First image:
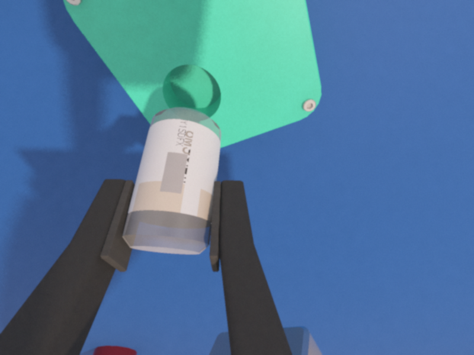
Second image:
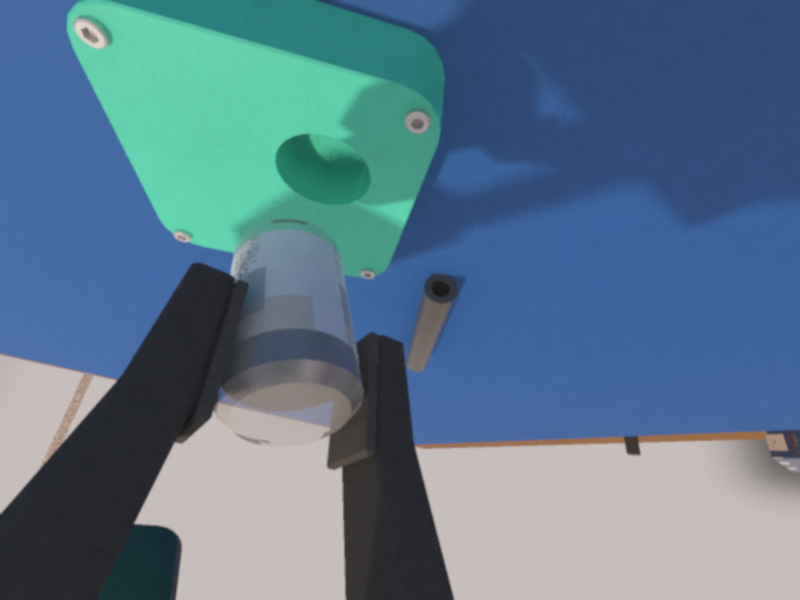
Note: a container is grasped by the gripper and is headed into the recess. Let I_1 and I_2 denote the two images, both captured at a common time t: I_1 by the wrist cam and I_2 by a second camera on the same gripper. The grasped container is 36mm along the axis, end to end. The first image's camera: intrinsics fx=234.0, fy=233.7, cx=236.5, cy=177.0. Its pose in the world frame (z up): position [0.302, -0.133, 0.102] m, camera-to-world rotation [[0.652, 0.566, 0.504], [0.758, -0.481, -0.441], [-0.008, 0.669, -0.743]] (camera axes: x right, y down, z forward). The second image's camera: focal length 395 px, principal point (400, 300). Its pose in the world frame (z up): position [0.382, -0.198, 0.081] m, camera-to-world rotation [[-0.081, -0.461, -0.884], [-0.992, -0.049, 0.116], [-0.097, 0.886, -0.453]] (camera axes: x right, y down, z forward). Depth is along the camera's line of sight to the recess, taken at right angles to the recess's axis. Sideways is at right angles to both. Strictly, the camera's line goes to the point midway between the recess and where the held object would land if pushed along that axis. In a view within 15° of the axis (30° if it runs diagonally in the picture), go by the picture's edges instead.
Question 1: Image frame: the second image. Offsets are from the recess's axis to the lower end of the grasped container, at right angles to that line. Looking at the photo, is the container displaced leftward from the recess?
Yes
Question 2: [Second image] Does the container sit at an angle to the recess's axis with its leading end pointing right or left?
Left
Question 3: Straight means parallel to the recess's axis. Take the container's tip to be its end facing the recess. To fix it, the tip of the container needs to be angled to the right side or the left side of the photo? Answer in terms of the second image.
It needs to be angled to the right side.
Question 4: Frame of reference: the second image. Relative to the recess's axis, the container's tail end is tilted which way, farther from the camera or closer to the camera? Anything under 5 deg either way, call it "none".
Closer
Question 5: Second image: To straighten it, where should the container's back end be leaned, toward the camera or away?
It should be leaned away from the camera.
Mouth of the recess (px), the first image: (192, 95)
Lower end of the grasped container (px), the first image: (188, 125)
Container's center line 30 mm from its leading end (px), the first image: (170, 226)
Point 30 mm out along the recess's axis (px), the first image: (175, 139)
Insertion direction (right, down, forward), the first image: [0.01, -0.67, 0.74]
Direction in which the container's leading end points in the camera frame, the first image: [0.07, -0.92, 0.39]
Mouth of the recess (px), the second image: (323, 173)
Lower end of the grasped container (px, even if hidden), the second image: (289, 256)
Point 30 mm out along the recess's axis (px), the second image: (294, 288)
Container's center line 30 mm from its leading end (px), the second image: (291, 383)
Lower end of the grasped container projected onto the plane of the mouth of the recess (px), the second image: (312, 169)
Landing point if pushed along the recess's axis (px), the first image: (198, 93)
